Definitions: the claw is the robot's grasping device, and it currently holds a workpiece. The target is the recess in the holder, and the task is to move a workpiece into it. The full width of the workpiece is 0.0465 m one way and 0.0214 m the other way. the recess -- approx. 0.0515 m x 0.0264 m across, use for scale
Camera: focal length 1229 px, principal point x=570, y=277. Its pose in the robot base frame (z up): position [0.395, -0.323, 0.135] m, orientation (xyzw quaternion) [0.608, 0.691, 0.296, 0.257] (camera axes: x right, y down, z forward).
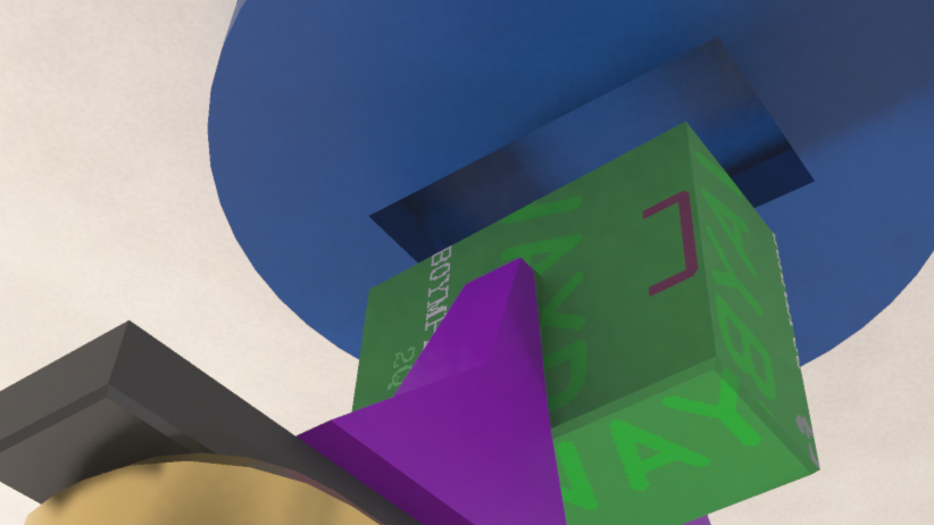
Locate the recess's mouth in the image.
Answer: x=588, y=198
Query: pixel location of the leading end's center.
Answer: x=568, y=259
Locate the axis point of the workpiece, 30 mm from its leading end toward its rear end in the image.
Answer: x=571, y=453
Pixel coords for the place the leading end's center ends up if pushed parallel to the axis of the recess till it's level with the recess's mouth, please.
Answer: x=568, y=207
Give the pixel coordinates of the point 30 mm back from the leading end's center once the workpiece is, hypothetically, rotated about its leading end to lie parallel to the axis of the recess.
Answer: x=569, y=456
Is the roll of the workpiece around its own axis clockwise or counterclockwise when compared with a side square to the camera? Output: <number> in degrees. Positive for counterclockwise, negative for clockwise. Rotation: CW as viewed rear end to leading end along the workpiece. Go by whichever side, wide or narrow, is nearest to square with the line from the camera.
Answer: +34
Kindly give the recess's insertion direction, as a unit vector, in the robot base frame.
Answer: [0.00, 0.00, -1.00]
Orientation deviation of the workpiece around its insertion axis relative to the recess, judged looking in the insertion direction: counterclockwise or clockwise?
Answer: counterclockwise
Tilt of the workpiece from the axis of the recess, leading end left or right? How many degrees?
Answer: Left, 1°
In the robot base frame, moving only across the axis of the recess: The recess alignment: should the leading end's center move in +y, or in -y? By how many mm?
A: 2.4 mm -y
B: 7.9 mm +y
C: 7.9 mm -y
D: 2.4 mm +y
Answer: D
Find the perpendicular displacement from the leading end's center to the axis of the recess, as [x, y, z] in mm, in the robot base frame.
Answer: [-1.9, 2.4, 0.0]
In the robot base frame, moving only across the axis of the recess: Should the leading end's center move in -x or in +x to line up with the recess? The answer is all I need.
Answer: -x
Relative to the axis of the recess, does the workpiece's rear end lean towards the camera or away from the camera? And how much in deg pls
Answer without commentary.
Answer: Towards, 1°
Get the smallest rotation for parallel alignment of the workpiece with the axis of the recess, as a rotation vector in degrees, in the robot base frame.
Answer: [0, 1, 0]
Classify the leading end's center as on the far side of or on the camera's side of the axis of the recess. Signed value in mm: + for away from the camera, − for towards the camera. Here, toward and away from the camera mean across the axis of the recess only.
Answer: +1.5
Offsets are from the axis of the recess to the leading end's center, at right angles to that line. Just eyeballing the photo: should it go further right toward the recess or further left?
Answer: It should go further right.
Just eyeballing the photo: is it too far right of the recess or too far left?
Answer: It's too far left.
